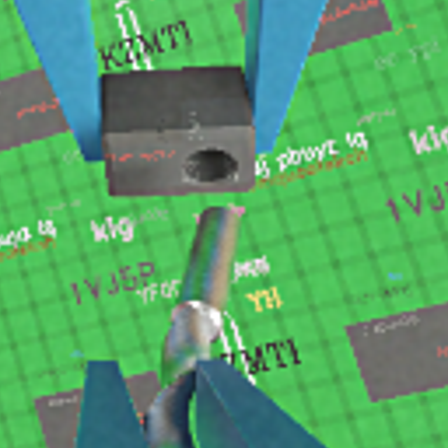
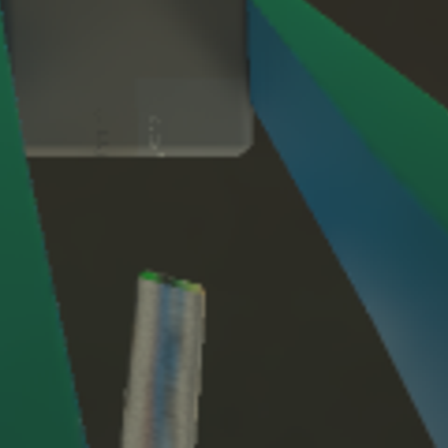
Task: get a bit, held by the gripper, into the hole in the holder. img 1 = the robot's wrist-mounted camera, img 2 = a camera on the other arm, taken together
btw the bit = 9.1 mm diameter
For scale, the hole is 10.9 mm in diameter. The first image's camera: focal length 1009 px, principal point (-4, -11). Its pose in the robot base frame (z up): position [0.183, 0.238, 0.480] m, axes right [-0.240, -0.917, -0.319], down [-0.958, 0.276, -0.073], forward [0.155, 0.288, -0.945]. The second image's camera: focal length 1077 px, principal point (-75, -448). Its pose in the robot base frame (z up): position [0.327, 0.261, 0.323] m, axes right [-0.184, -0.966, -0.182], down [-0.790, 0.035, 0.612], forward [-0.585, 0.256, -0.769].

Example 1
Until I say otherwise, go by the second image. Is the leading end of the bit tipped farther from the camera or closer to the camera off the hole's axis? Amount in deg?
24 degrees farther
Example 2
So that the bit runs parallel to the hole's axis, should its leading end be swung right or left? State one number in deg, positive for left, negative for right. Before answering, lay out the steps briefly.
Leading end at (172, 277)
10 mm back along its center line: (164, 367)
If it were straight, that would be at (174, 358)
The difference has a component of 10.5 px left
At about 7.8 px/mm, that's 10.5 / 7.8 = 1.3 mm
Its back end leans asin(1.3 / 10) = 7° that way, so its leading end points right
Answer: 7
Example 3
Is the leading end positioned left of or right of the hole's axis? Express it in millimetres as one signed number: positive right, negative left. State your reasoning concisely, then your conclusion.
Leading end at (172, 277), hole at (160, 129)
Gap along the axis ≈ 17.7 mm
Pushed straight in, it lands at (168, 138)
Its miss has a component of 7.4 px right
Scale that way ≈ 7.39 px/mm
Offset = 7.4 / 7.39 = 1.0 mm
Answer: 1.0
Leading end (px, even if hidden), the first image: (220, 223)
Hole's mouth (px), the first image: (209, 168)
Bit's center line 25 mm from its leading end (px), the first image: (204, 290)
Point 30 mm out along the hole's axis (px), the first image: (225, 283)
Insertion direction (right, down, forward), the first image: [0.06, -0.62, 0.78]
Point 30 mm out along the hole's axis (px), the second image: (167, 363)
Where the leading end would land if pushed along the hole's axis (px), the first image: (211, 158)
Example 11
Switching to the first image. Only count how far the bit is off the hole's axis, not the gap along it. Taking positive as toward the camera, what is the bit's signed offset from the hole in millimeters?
+3.1 mm
